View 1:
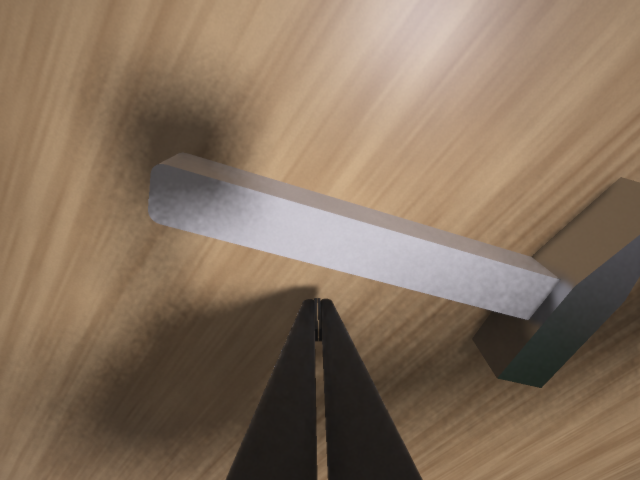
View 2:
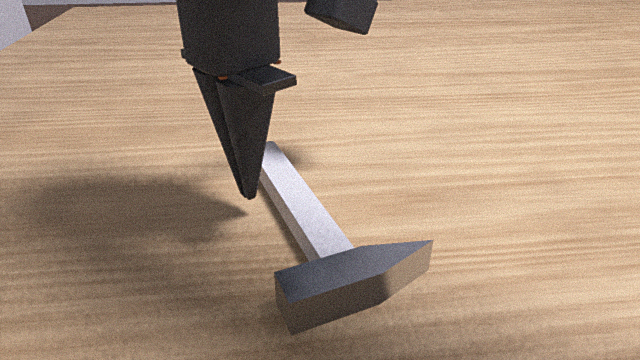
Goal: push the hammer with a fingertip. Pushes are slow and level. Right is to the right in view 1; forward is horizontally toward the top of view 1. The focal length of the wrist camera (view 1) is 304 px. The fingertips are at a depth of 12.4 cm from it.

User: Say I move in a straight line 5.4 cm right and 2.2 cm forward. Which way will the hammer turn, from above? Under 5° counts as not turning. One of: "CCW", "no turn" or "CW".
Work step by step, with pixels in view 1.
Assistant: The push goes from (317, 304) to (460, 255).
In view 1, it goes mostly right.
The center of mass is at (535, 298). Projected to the push's height, it's at (541, 303).
The push's line passes above the center of mass.
Pushing right, above the center of mass, turns it clockwise.
Answer: CW
